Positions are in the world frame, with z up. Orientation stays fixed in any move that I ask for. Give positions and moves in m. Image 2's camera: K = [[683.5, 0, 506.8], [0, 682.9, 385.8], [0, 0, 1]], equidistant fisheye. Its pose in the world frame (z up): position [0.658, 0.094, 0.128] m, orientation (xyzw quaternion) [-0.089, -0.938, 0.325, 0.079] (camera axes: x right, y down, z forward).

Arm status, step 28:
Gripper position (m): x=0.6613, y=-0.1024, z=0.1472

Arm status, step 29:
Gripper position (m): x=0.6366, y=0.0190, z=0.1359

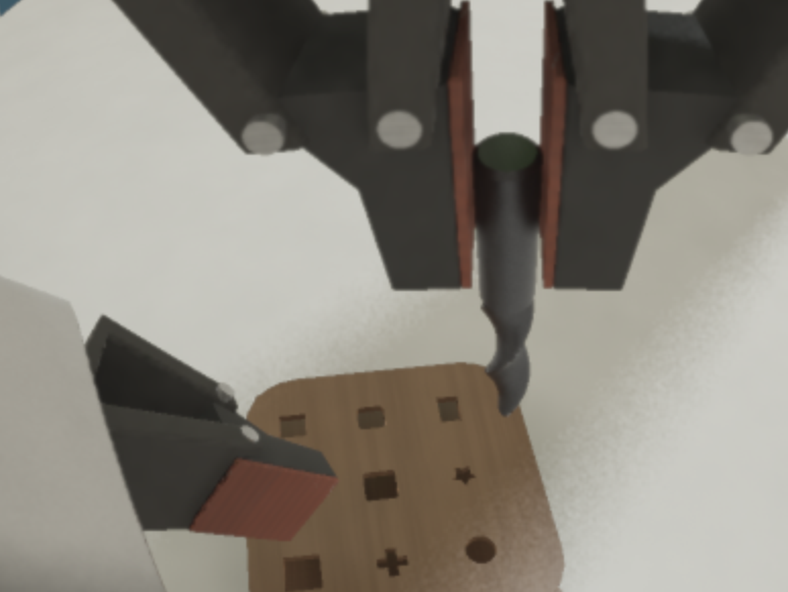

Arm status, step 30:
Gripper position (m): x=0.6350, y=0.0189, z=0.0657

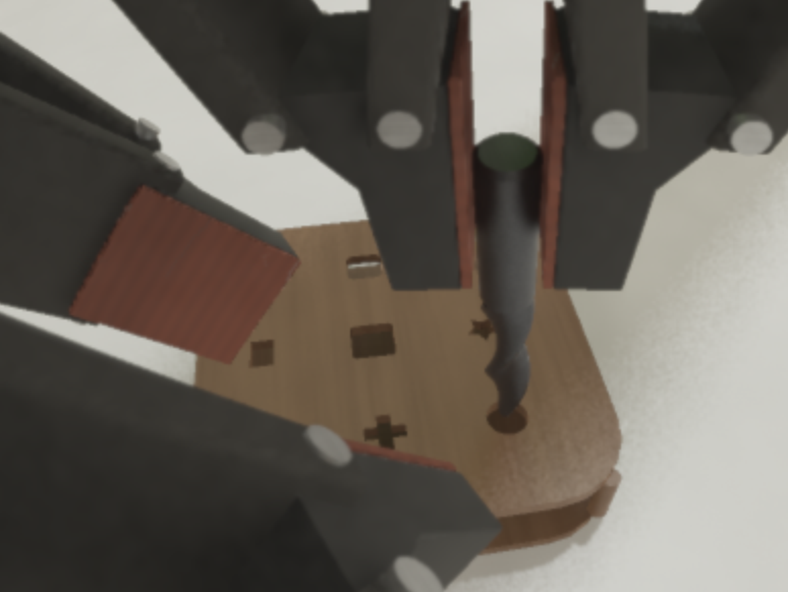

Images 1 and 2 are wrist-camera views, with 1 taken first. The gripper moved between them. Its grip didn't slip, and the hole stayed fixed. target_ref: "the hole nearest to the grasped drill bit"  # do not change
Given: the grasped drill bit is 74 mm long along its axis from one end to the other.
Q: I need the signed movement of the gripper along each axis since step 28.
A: x=-0.0263, y=0.1213, z=-0.0815
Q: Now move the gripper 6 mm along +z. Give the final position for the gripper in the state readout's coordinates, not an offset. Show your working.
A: Now at x=0.6350, y=0.0189, z=0.0657
Move by x=0.0000, y=0.0000, z=0.0060
x: 0.6350 + 0.0000 = 0.6350
y: 0.0189 + 0.0000 = 0.0189
z: 0.0657 + 0.0060 = 0.0717
So: x=0.6350, y=0.0189, z=0.0717
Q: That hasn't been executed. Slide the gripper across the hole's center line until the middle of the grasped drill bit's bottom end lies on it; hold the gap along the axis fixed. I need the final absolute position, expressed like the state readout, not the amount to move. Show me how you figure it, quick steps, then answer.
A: Now at x=0.6350, y=0.0189, z=0.0657
Move by x=-0.0006, y=0.0005, z=0.0000
x: 0.6350 - 0.0006 = 0.6344
y: 0.0189 + 0.0005 = 0.0194
z: 0.0657 + 0.0000 = 0.0657
So: x=0.6344, y=0.0194, z=0.0657
